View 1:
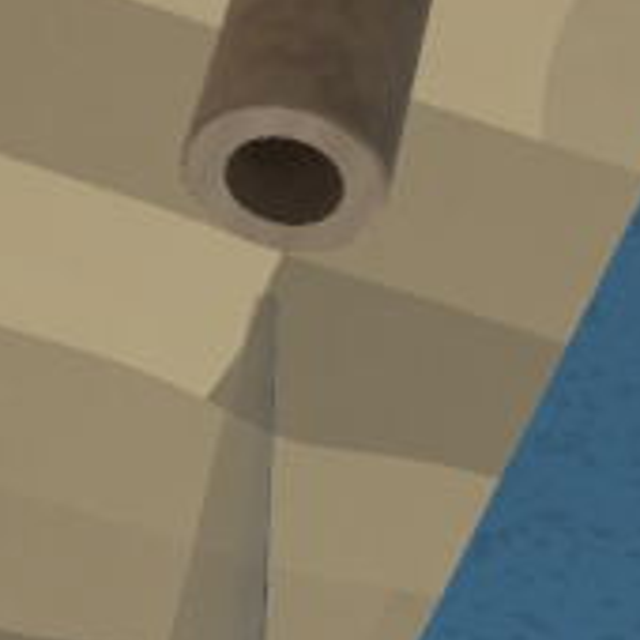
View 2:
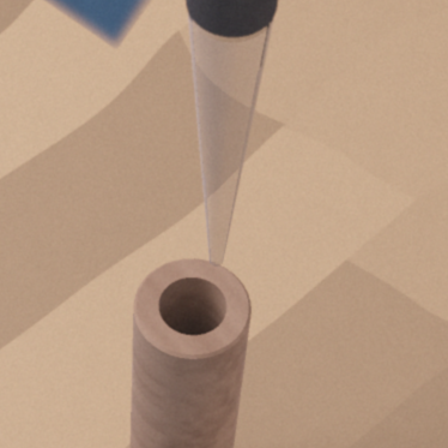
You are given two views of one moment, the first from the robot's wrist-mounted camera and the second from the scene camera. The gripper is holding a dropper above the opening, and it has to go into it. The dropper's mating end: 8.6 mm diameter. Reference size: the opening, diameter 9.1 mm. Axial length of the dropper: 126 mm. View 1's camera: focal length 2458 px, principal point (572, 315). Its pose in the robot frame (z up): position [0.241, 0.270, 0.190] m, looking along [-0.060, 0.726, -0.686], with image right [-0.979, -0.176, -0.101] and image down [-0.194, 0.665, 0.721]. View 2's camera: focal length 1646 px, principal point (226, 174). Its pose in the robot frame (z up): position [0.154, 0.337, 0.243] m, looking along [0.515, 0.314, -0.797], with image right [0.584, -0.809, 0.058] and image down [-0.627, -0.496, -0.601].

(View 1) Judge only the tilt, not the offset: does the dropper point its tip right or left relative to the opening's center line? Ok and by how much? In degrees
5° left
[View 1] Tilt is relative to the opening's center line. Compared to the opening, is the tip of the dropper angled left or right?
Left.
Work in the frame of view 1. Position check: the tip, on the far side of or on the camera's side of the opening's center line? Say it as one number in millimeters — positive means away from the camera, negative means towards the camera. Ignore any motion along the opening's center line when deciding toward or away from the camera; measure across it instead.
-4
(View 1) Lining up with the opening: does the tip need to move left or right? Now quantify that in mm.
1 mm left
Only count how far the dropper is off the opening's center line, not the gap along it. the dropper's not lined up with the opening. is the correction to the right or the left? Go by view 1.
to the left
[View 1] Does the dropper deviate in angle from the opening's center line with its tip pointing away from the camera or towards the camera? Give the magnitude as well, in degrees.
2° away
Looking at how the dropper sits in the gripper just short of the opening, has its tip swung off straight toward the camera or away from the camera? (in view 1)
Its tip has swung 2° away from the camera.
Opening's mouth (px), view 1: (284, 181)
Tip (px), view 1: (266, 302)
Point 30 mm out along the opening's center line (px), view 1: (201, 493)
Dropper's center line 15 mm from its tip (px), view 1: (242, 468)
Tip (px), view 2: (216, 260)
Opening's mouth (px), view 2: (192, 306)
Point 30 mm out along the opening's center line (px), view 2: (203, 168)
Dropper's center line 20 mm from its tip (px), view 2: (221, 173)
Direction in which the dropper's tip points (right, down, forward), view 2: [-0.03, 0.53, 0.85]
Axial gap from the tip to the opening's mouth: 16 mm
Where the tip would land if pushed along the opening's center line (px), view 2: (209, 327)
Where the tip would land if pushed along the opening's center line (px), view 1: (306, 149)
